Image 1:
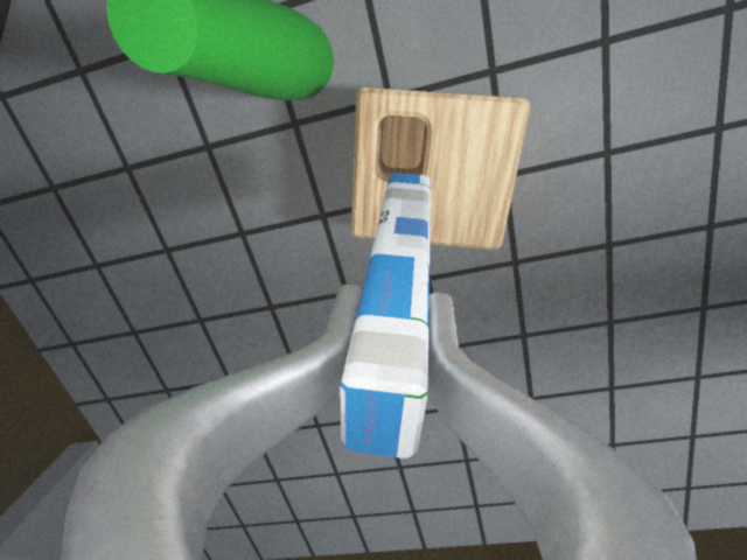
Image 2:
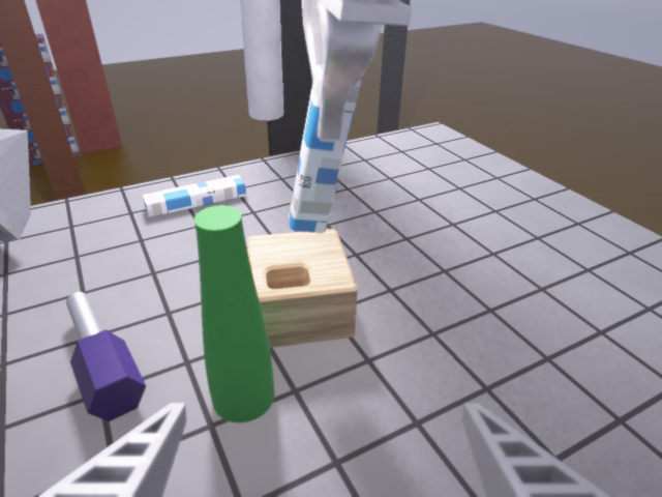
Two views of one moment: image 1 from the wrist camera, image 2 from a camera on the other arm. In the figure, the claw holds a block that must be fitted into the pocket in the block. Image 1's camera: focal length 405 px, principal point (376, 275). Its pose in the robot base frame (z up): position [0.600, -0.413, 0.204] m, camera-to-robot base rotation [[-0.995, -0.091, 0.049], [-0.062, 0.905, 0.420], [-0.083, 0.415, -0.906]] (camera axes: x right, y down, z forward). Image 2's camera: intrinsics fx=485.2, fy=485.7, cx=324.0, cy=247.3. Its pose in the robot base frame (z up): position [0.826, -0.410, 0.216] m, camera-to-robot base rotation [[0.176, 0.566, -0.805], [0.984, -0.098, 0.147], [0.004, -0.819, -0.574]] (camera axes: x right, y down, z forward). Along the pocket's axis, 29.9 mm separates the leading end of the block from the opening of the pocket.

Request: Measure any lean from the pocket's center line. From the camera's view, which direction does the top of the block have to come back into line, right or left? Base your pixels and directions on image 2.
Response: Left
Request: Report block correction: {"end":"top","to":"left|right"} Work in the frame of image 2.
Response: {"end":"top","to":"left"}
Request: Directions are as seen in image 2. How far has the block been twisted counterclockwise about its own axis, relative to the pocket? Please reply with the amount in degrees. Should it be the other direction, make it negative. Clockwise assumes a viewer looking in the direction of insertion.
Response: 0
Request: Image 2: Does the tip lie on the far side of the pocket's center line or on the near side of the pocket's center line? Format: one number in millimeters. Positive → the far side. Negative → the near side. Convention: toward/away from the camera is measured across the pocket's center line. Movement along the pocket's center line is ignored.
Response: 5.6
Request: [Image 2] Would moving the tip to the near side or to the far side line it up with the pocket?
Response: near side
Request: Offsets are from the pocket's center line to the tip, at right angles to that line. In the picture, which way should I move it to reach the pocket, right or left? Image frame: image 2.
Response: left
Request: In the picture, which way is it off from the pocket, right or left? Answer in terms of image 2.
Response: right
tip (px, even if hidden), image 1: (407, 201)
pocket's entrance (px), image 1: (400, 151)
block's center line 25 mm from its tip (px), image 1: (402, 238)
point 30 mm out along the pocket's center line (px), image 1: (397, 163)
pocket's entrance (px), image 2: (287, 275)
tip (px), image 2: (306, 226)
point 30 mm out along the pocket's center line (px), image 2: (285, 232)
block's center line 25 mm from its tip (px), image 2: (314, 187)
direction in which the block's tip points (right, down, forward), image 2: [-0.20, 0.81, 0.55]
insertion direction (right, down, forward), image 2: [0.00, 0.82, 0.57]
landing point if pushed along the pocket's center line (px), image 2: (307, 268)
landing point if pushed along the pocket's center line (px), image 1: (408, 183)
